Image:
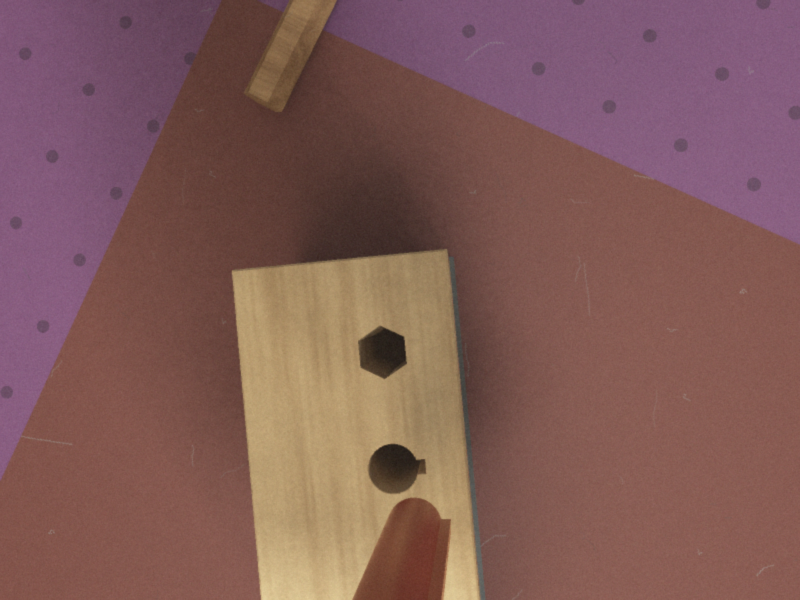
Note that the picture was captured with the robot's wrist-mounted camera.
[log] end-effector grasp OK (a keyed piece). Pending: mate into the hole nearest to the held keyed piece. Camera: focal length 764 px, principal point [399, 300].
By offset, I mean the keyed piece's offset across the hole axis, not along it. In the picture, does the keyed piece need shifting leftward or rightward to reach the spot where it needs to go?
It needs shifting leftward.
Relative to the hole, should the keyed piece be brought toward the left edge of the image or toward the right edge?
It should be brought toward the left edge.
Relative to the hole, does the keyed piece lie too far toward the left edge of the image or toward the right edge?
It lies too far toward the right edge.
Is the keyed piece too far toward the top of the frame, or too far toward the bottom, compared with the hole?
Too far toward the bottom
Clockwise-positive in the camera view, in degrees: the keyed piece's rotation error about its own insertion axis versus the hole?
6°
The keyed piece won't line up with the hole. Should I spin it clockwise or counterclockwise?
Spin it 6° counterclockwise.
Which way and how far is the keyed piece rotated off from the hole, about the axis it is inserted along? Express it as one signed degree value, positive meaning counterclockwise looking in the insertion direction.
-6°
